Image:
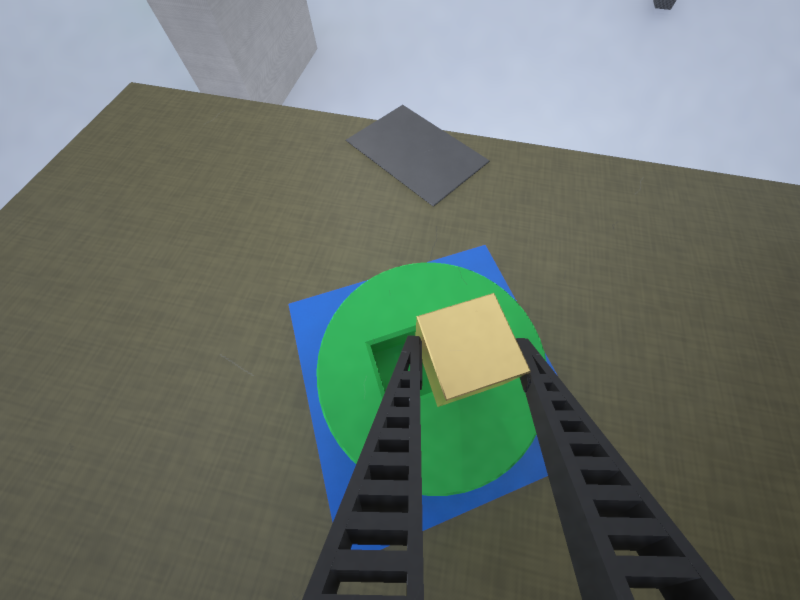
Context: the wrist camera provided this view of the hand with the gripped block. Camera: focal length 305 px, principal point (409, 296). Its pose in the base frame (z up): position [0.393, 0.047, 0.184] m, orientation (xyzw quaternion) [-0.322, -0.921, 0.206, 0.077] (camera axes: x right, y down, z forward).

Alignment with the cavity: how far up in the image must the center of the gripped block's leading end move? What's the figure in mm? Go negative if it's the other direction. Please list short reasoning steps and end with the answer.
Bottom at (457, 362), cavity at (410, 363)
Gap along the axis ≈ 17.2 mm
Pushed straight in, it lands at (452, 370)
Its miss has a component of 6.4 px down in the image
Scale that way ≈ 2.0 px/mm
Offset = 6.4 / 2.0 = 3.2 mm
Answer: +3.2
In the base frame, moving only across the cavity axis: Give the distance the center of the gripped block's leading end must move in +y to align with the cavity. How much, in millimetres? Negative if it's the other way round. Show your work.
Move right ≈ -21.3 mm, along [-0.78, 0.62, 0.00]
Move down in the image ≈ -3.2 mm, along [0.62, 0.78, 0.00]
y: -21.3 × 0.62 + -3.2 × 0.78 = -15.7 mm
Answer: -15.7
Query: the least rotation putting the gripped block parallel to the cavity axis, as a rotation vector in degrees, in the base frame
[1, -2, 0]
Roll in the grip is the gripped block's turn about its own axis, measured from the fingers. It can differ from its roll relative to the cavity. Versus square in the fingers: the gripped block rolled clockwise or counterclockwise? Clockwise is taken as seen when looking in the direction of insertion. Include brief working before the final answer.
Across its bottom, its midline runs from (446, 331) to (470, 394)
Square in the fingers, that would run from (456, 330) to (459, 396)
So it's rolled about 19° counterclockwise
Answer: counterclockwise
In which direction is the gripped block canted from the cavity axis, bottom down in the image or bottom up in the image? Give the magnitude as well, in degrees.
2 degrees up
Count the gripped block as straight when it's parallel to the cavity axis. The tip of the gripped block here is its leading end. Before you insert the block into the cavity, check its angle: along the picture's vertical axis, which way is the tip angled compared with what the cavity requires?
Up
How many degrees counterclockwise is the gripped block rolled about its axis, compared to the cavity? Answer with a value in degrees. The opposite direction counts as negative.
-2
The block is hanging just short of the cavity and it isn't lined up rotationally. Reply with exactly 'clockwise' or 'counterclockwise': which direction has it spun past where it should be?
clockwise
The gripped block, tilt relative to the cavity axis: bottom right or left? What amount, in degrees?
1 degree right
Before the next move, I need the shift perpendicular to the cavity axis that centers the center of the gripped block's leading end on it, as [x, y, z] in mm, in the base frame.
[14.6, -15.8, 0.0]
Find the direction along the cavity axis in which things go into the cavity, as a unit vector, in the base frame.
[0.00, 0.00, -1.00]
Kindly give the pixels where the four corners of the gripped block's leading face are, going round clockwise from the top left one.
(416, 341), (475, 322), (501, 383), (438, 405)
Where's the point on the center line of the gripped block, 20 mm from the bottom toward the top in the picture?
(465, 352)
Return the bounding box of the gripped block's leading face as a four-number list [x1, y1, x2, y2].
[416, 322, 501, 405]
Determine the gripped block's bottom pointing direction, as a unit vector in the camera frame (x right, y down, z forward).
[0.00, 0.39, 0.92]
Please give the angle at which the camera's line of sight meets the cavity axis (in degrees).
13
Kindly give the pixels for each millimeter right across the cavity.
2.0
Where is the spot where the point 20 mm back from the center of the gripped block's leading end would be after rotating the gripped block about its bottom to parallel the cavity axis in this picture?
(465, 349)
